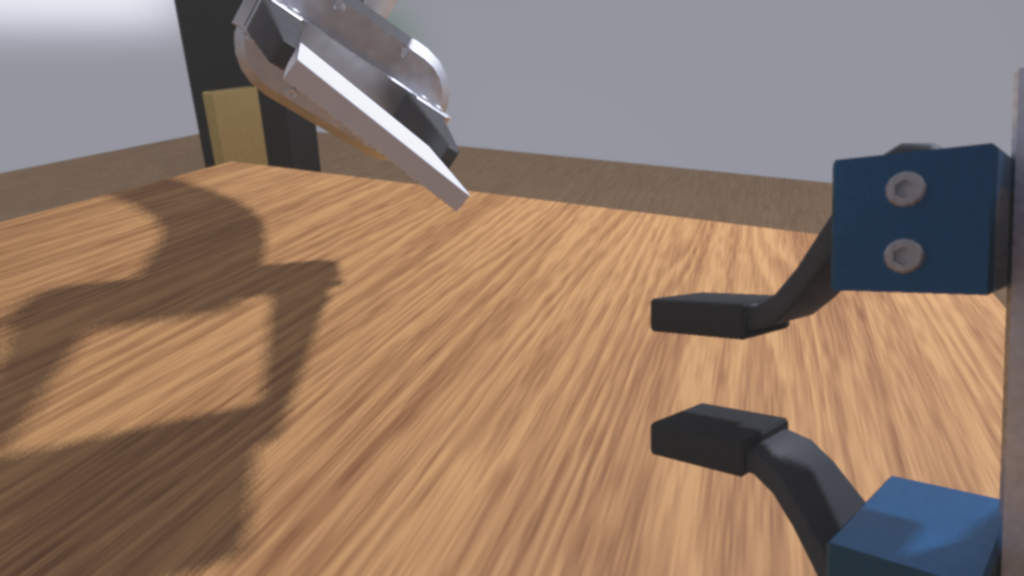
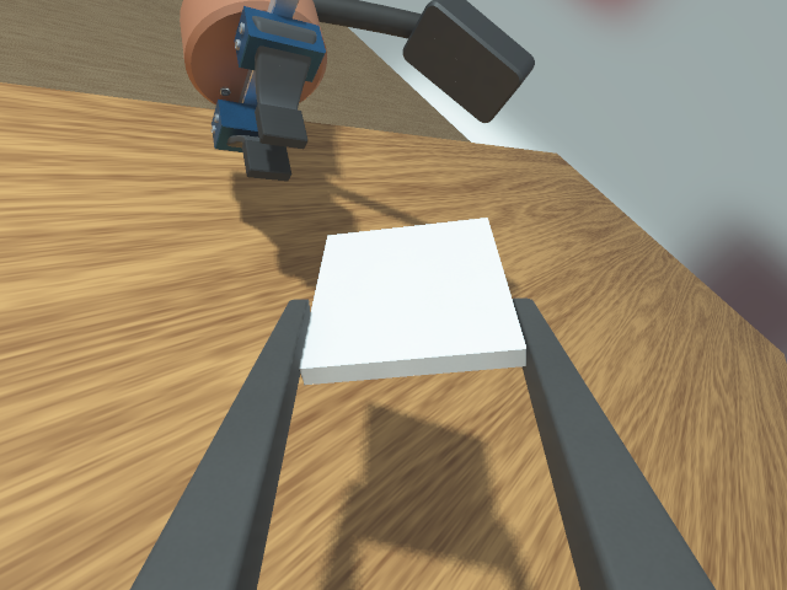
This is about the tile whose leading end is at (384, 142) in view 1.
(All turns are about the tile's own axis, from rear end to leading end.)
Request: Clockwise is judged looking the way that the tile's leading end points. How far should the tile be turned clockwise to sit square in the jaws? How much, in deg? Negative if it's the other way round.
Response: 7
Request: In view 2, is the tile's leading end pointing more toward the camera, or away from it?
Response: away
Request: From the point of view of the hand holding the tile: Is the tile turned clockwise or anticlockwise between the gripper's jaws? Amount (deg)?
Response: anticlockwise, 7°
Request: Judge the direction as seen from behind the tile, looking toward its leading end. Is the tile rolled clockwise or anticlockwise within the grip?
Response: anticlockwise
